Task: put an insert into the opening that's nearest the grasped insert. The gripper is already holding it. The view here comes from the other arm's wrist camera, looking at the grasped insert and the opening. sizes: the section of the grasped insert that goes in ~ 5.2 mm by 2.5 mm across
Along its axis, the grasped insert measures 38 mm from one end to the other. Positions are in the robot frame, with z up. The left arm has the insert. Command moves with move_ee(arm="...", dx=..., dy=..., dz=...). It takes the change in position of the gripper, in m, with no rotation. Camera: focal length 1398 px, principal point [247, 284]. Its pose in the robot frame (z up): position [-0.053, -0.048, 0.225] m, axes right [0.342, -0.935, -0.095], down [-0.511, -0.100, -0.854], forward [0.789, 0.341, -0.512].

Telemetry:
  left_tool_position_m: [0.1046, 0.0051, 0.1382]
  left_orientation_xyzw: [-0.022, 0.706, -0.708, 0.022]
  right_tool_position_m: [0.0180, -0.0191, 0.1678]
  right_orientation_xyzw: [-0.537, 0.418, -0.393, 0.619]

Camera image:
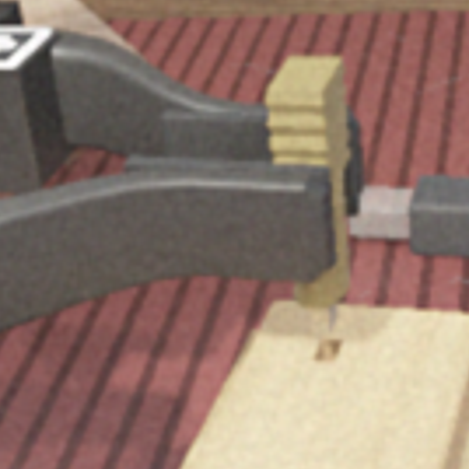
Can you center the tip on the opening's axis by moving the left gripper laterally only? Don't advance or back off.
move_ee(arm="left", dx=0.0002, dy=0.0000, dz=0.0000)
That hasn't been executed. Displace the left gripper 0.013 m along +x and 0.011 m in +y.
move_ee(arm="left", dx=0.0130, dy=0.0110, dz=0.0000)
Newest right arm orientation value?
[-0.537, 0.418, -0.393, 0.619]
